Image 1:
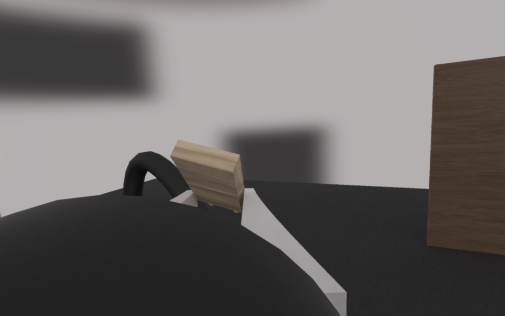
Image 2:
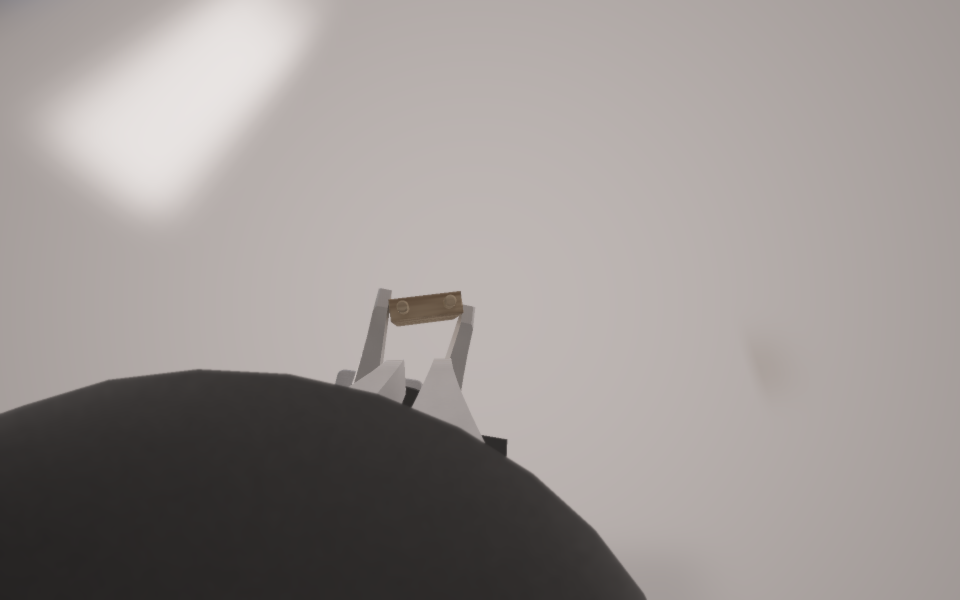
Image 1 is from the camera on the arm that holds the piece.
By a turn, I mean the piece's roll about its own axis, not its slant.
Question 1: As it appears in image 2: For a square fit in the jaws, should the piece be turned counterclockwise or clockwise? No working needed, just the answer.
Clockwise
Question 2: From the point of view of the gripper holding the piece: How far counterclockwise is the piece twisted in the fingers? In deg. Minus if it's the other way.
-18
